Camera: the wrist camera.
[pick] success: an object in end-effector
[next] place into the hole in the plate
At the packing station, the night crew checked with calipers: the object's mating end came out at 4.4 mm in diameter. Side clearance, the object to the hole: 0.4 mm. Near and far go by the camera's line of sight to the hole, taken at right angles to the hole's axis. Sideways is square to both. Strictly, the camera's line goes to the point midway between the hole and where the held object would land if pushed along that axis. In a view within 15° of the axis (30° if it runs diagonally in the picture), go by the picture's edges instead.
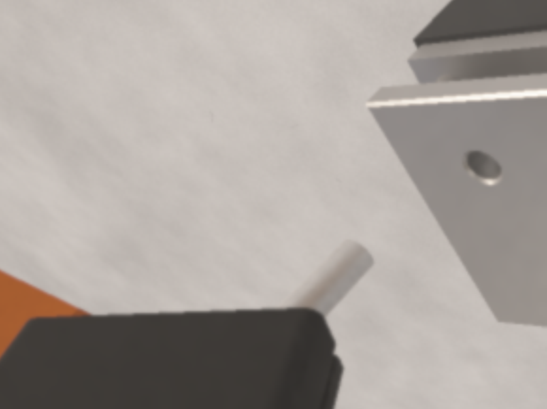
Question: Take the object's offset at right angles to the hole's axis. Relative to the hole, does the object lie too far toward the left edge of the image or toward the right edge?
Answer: It lies too far toward the left edge.
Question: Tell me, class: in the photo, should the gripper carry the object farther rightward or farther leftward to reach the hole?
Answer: It should carry it farther rightward.
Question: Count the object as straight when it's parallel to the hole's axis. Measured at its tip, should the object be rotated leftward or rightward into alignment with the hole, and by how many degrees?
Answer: Leftward, 5°
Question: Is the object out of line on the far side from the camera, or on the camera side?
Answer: On the camera side, 0.7 mm.
